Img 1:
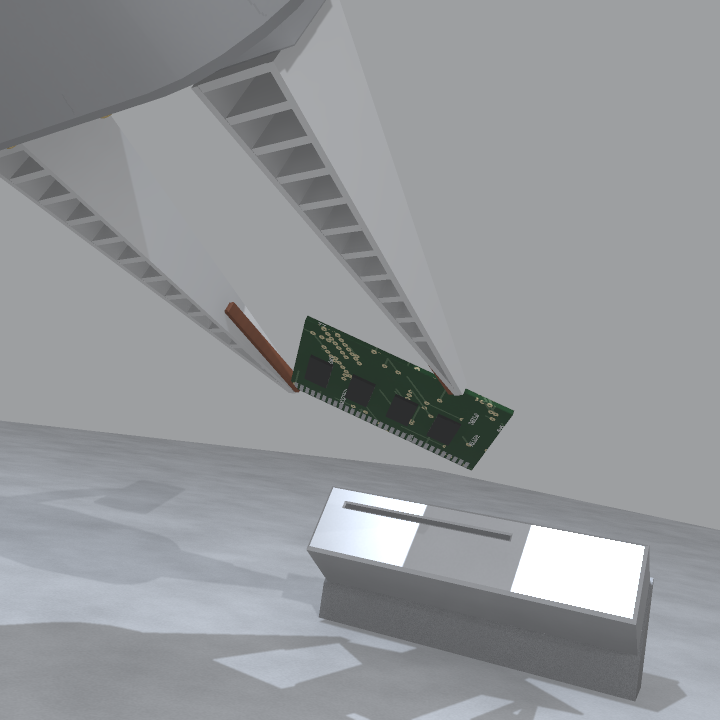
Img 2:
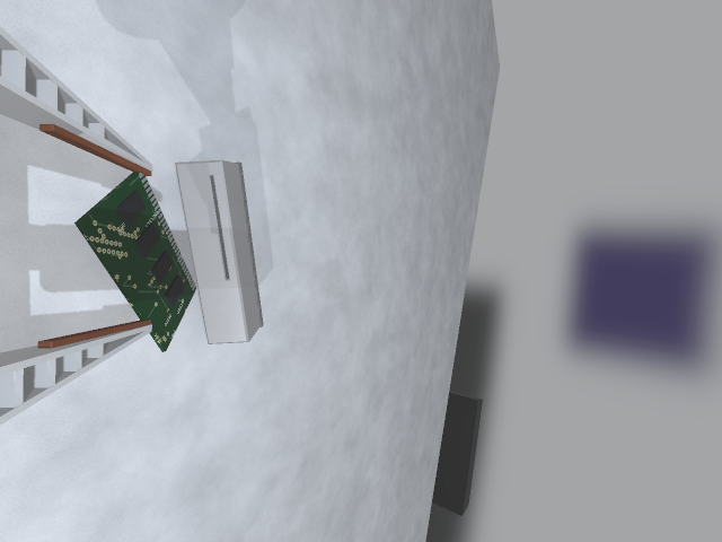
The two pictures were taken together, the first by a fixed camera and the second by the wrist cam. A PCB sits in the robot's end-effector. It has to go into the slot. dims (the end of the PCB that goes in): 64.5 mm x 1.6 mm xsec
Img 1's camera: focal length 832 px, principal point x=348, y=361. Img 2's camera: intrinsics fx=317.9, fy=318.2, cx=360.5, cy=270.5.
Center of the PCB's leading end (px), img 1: x=380, y=426
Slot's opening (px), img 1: x=423, y=520
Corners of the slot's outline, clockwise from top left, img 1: x=347, y=502, x=508, y=534, x=506, y=539, x=346, y=507
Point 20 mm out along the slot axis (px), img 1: x=412, y=492
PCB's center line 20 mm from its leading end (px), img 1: x=394, y=396
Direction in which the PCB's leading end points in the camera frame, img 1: [-0.17, 0.51, 0.84]
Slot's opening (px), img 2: x=219, y=229
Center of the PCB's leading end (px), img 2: x=171, y=236
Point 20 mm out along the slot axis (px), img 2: x=204, y=233
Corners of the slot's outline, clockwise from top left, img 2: x=209, y=177, x=212, y=177, x=228, y=278, x=225, y=278
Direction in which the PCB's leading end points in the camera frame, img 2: [-0.05, -0.66, 0.75]
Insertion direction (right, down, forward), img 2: [-0.01, -0.24, 0.97]
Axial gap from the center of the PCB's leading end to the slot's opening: 56.8 mm
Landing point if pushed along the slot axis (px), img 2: x=222, y=224
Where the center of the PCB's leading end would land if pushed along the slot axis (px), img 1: x=418, y=512

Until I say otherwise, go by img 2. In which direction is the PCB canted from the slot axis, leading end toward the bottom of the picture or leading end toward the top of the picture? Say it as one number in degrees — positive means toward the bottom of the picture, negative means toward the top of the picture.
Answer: -27

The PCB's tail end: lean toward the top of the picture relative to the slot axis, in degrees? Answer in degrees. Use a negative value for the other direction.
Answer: -27

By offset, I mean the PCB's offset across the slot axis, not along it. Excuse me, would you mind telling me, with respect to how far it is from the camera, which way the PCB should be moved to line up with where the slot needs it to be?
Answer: Farther from the camera

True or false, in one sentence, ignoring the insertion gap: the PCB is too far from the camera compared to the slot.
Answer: False, it is not too far from the camera.

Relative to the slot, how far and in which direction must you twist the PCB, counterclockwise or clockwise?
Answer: Twist it 3° counterclockwise.

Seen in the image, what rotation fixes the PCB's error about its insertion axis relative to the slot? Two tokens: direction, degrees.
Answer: anticlockwise 3

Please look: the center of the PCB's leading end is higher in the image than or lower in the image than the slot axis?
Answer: Higher

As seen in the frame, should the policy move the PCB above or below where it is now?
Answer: Below
